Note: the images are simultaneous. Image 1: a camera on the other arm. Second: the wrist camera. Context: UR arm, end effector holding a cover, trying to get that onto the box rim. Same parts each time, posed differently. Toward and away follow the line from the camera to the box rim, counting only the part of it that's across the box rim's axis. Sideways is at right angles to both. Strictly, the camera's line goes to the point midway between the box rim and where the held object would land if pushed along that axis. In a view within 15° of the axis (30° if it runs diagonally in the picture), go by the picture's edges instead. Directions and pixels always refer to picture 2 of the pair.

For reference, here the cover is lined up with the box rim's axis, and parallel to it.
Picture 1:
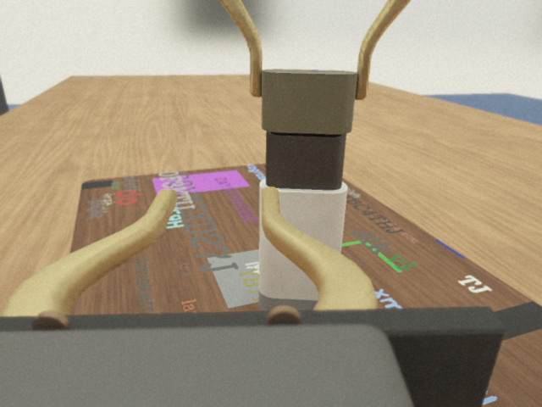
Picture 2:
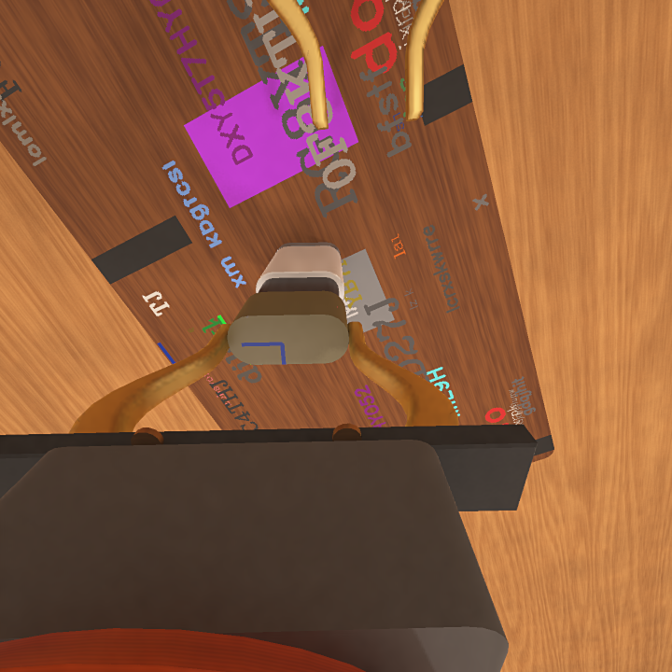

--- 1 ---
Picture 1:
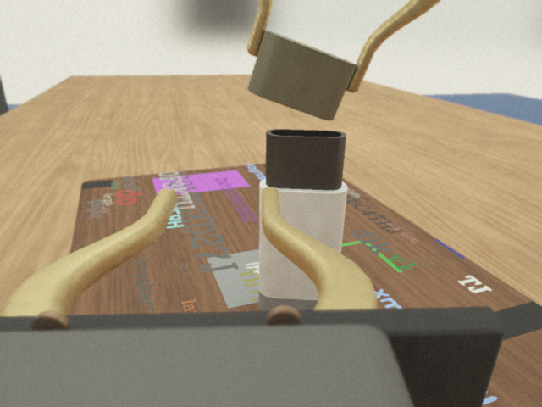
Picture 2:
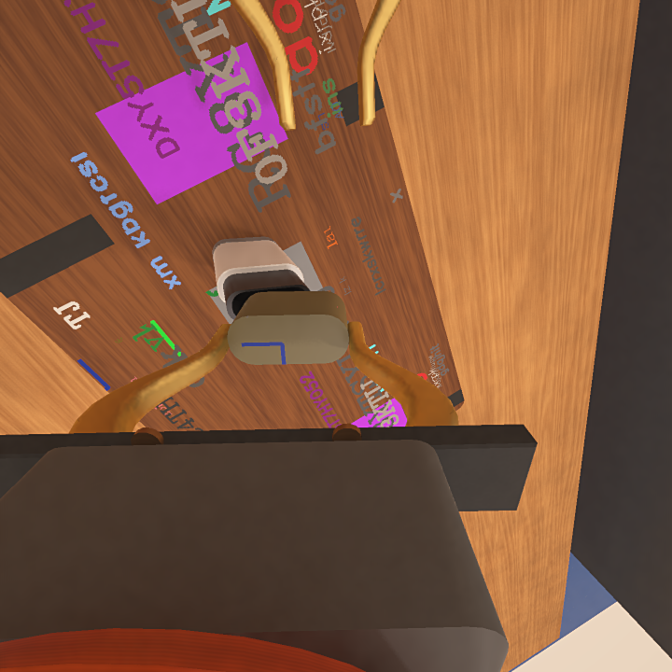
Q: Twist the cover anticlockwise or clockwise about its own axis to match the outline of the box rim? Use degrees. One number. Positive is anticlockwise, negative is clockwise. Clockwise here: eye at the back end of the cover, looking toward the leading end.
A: -1

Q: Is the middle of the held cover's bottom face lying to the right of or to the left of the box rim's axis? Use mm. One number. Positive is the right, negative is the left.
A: 7

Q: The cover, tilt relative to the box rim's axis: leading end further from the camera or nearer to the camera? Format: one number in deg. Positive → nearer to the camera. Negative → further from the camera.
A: -8

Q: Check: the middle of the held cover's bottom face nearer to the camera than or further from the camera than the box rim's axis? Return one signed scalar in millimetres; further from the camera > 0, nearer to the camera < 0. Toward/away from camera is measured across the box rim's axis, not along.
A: 3

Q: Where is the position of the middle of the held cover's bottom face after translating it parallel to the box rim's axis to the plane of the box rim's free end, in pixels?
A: [288, 302]
